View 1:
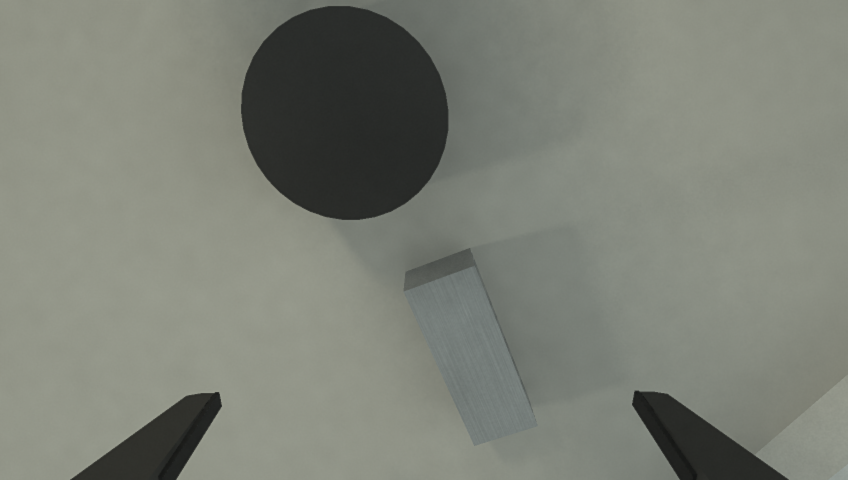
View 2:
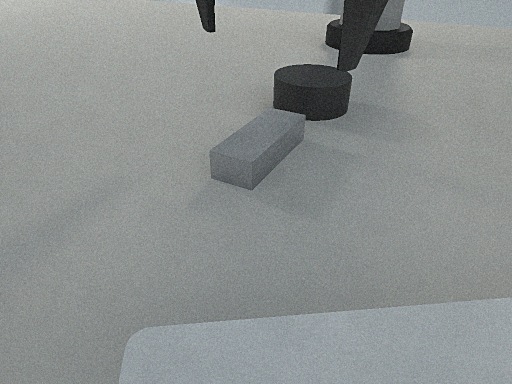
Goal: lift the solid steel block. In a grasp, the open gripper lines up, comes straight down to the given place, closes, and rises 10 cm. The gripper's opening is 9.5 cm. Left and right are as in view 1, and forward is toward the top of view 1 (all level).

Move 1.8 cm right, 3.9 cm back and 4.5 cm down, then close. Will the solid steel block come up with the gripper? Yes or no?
Yes

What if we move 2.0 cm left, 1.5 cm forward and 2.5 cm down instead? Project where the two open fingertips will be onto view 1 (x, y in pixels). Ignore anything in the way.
[177, 292] and [528, 290]
